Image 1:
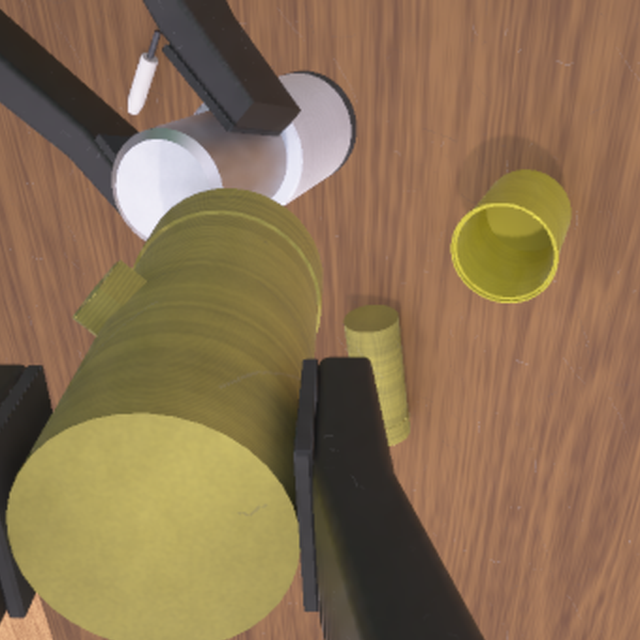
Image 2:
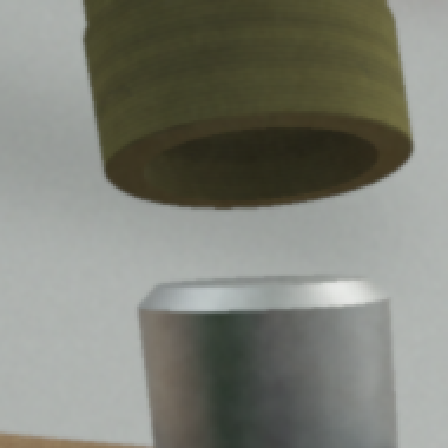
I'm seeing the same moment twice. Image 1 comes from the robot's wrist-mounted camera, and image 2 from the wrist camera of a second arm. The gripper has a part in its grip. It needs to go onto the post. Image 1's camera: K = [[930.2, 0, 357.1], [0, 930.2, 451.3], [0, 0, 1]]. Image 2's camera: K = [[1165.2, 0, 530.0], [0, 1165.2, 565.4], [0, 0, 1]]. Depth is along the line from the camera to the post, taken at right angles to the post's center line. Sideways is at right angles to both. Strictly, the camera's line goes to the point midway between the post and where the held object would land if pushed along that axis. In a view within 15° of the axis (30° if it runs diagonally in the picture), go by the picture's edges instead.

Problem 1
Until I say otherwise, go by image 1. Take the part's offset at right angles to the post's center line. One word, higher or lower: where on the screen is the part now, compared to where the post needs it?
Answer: lower
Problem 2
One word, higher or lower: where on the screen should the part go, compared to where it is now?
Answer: higher
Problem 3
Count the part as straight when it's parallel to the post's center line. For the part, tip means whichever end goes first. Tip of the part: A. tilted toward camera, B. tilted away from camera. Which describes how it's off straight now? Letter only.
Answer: B
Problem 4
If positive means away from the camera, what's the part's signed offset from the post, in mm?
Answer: -9.9 mm
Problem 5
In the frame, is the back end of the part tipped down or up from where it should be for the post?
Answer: down
